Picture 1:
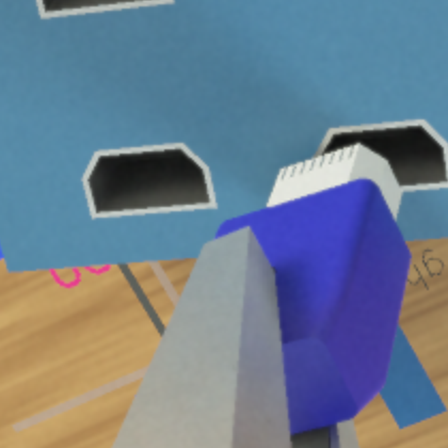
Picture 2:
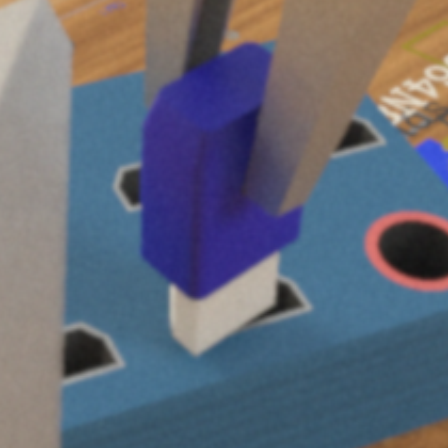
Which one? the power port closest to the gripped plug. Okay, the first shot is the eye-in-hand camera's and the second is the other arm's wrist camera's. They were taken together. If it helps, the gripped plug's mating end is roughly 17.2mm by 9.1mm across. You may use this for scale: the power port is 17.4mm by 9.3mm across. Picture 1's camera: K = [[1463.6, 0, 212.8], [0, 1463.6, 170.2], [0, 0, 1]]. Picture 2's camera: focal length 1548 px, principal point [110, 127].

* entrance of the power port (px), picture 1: [381, 158]
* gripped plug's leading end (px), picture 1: [333, 182]
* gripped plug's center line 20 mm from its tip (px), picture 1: [309, 258]
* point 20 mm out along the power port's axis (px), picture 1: [372, 231]
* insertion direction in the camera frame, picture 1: [0.16, -0.47, 0.87]
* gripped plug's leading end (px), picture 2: [216, 313]
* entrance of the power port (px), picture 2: [246, 301]
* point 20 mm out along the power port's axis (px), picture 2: [261, 214]
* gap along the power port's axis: 1.9 mm
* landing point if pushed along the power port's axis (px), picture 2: [215, 321]
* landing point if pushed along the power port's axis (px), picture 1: [334, 176]

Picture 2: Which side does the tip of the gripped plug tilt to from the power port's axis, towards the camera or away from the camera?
away

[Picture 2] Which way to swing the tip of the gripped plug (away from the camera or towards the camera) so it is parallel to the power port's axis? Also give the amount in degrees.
2° towards

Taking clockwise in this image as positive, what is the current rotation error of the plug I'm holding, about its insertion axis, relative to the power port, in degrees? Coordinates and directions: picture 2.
-16°

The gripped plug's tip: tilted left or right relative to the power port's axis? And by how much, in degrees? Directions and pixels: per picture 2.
3° right

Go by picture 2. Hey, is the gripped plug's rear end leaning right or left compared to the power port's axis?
left

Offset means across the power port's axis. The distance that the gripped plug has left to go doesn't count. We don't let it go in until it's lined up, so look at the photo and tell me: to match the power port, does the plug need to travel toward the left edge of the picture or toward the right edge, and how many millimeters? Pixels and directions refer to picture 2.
Toward the right edge, 4.6 mm

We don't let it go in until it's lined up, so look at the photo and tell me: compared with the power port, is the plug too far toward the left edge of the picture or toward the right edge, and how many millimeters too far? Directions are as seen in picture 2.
Toward the left edge, 4.6 mm

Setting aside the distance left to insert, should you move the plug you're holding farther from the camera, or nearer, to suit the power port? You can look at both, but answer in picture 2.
Farther

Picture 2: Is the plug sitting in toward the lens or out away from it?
in
